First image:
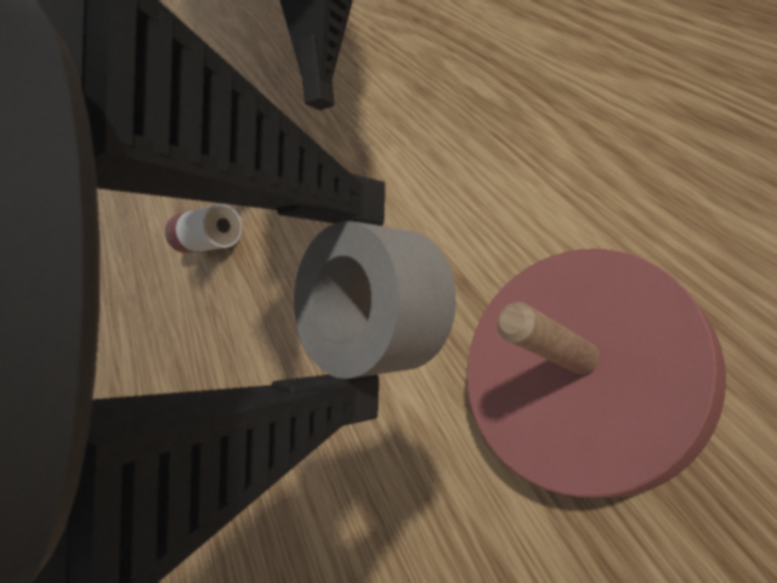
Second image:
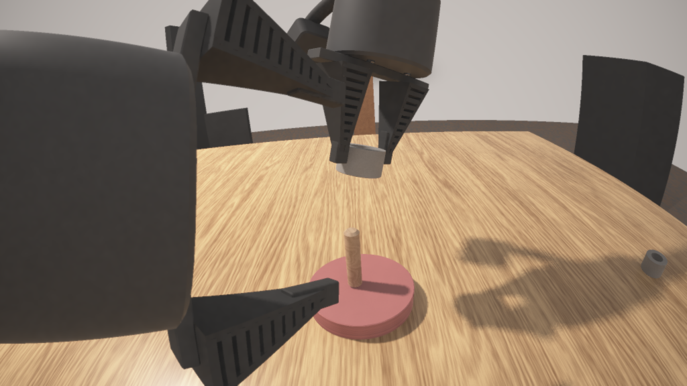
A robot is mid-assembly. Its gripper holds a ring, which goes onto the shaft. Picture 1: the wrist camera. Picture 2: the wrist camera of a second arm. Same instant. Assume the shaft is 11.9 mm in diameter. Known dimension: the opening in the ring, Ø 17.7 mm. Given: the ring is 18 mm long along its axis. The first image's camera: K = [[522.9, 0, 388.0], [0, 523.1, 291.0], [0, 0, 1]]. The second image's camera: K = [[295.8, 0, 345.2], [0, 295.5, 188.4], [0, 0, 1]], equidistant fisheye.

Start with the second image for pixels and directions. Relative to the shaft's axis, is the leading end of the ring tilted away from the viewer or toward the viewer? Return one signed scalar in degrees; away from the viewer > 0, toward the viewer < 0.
-9
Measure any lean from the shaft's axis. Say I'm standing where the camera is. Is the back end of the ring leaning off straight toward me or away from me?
Away
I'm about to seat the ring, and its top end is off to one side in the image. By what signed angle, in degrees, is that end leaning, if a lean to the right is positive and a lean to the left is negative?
13°
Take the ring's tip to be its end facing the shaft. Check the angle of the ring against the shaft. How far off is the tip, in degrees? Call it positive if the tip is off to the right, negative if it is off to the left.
-13°
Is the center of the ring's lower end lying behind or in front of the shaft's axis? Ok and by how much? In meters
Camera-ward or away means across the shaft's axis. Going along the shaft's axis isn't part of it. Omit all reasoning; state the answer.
behind, 0.0019 m
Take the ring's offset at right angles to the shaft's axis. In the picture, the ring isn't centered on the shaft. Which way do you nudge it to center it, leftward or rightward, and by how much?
Leftward, 7.5 mm
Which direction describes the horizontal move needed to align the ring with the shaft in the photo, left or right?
Left
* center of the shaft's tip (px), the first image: (512,320)
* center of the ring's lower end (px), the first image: (400,300)
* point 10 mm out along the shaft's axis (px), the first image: (494,310)
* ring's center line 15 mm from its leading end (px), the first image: (350,299)
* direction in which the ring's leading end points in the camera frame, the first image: [0.69, 0.02, 0.73]
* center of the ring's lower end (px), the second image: (358,172)
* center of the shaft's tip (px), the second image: (351,230)
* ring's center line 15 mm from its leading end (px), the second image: (362,150)
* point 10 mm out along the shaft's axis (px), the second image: (350,218)
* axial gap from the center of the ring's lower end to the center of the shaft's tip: 0.0439 m
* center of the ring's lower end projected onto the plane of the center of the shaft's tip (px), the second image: (361,228)
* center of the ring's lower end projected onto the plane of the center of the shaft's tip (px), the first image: (497,343)
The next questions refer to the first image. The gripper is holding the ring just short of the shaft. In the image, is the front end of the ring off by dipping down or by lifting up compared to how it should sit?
up
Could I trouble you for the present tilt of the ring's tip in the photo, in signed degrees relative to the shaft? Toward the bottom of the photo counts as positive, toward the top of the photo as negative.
-15°
